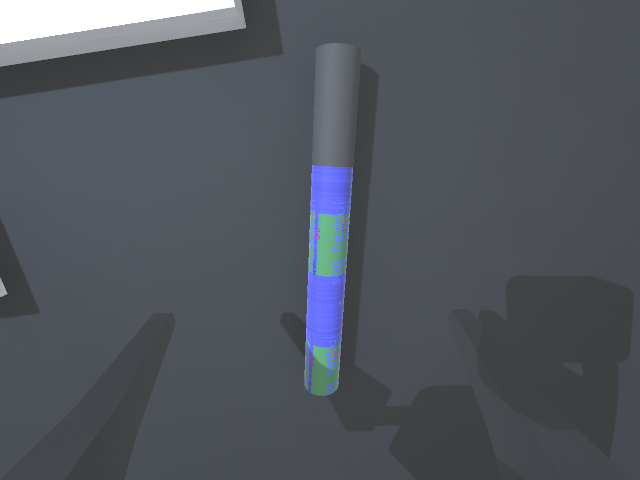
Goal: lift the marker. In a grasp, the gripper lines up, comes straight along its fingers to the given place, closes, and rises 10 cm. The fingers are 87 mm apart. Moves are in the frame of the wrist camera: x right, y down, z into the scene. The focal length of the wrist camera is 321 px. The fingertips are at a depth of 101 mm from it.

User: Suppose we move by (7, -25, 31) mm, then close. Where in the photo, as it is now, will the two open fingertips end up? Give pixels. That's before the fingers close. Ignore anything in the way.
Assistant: (224, 237) and (435, 235)

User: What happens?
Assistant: It's held firmly, and lifts cleanly.

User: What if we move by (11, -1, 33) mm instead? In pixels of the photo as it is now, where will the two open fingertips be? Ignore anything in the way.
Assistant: (237, 296) and (444, 293)

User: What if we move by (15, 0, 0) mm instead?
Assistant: (222, 317) and (496, 313)

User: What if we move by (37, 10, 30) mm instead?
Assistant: (299, 324) and (510, 321)

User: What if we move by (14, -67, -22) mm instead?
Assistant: (191, 65) and (540, 67)

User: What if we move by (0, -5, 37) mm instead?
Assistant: (213, 284) and (414, 282)

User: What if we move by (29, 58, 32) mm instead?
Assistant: (278, 438) and (487, 433)
